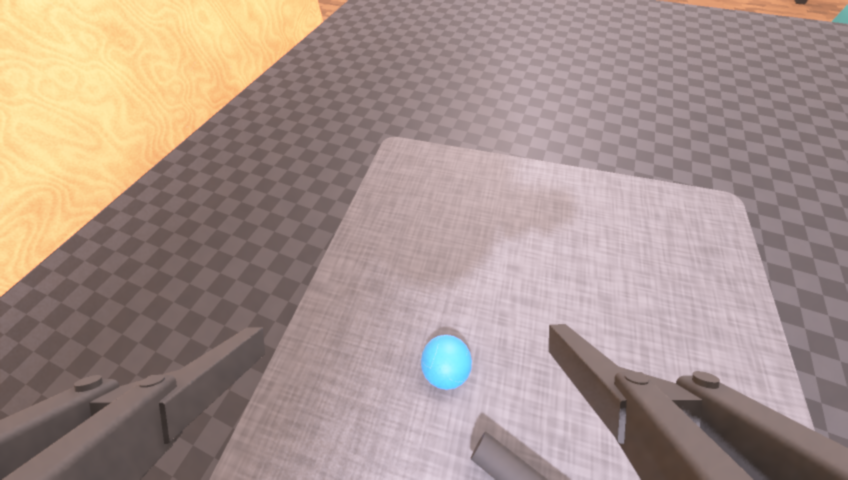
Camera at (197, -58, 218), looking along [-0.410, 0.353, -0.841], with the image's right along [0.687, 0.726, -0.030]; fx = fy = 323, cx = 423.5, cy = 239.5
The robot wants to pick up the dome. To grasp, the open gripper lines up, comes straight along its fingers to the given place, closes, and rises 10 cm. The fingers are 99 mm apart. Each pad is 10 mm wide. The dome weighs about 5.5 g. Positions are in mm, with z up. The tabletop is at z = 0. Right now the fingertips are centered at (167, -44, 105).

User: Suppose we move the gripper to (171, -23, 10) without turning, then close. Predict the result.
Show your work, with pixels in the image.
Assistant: Open fingertips: (366, 364) and (528, 363)
Their height above the table: 10 mm
Way in: clear.
The fingers overlap it by 6 mm from their tips.
They meet a corner or a slope.
That's too steep for friction to hold.
Answer: It slips out of the fingers as they lift.
